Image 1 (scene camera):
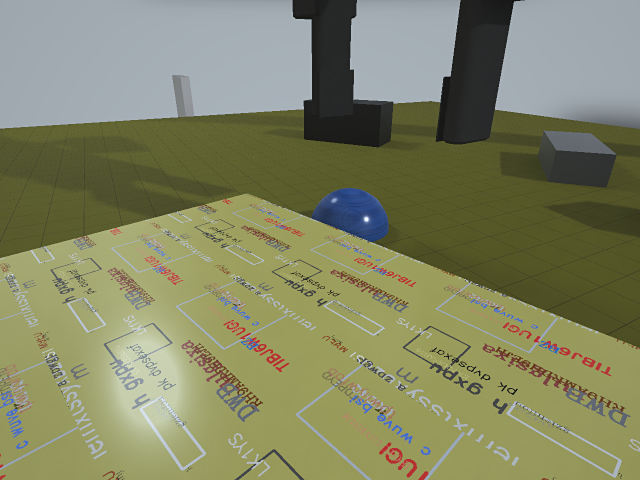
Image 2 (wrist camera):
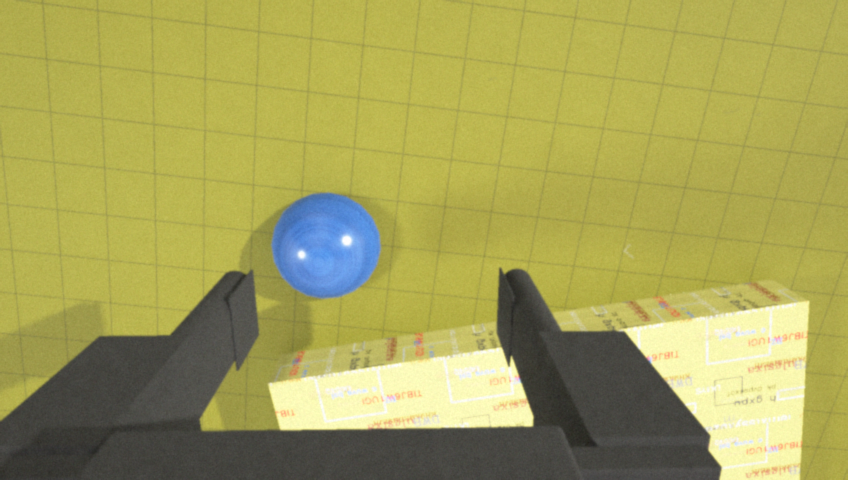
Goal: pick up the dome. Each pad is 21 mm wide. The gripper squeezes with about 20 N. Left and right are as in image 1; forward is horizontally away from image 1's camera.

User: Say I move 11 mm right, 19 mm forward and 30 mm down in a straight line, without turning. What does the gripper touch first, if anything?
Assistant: Nothing
